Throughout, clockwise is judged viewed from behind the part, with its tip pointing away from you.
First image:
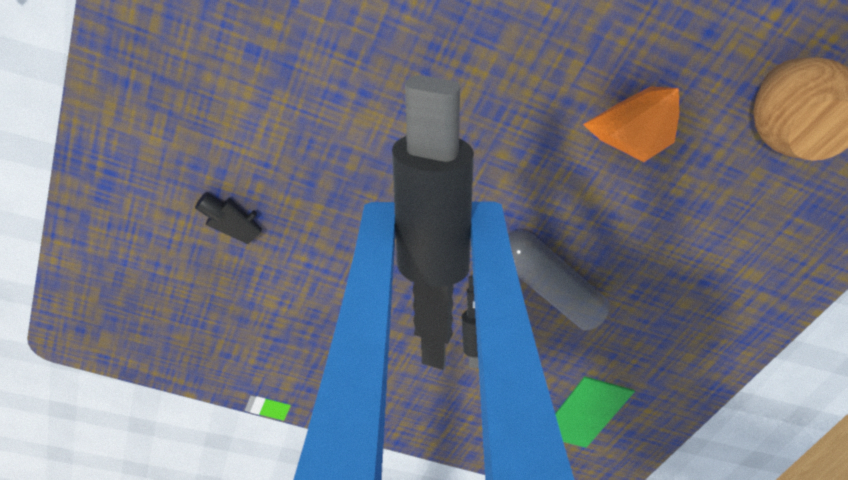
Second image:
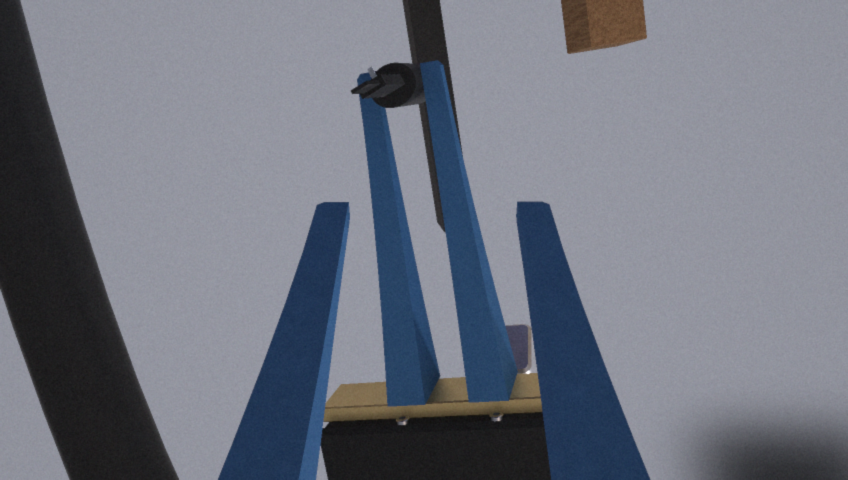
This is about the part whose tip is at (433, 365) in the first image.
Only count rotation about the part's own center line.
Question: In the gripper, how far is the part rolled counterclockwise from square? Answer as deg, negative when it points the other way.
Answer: -20
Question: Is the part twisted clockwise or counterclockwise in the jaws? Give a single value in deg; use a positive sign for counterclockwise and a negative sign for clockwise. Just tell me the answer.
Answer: -20
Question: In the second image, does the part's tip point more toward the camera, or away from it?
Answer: Toward
